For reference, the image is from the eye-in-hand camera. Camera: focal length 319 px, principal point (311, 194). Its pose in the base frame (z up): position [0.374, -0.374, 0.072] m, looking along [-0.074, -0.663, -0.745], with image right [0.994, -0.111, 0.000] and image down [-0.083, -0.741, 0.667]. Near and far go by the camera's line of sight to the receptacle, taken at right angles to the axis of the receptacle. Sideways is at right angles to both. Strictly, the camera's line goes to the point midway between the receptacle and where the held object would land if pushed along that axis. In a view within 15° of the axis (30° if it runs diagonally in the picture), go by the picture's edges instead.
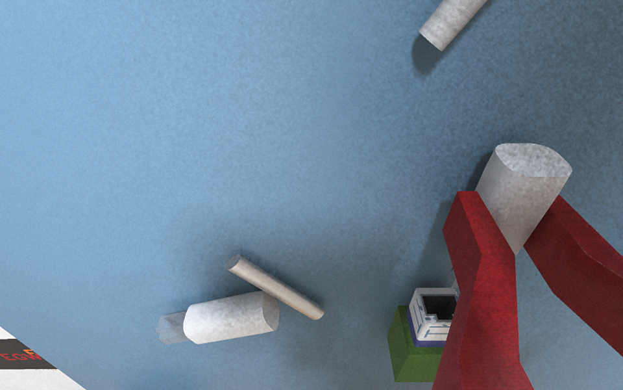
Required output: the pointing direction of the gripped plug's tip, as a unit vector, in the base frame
[-0.11, -0.99, 0.00]

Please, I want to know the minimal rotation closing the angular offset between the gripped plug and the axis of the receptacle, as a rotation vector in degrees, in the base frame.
[0, 0, 0]

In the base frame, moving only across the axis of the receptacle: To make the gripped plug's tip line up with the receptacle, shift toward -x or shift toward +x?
-x

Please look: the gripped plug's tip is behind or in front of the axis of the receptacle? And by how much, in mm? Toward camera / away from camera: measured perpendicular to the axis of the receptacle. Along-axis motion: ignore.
3 mm behind

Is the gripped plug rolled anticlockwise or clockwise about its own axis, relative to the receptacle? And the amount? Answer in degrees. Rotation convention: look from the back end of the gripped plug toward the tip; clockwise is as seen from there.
0.0°

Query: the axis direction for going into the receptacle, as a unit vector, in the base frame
[-0.11, -0.99, 0.00]
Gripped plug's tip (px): (464, 280)
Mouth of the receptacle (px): (440, 304)
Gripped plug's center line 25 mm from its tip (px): (491, 231)
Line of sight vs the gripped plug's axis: 40.7°
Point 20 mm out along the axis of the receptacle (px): (457, 273)
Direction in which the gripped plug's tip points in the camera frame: [0.00, 0.75, 0.67]
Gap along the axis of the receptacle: 15 mm
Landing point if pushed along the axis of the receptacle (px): (451, 303)
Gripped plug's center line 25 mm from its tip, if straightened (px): (491, 231)
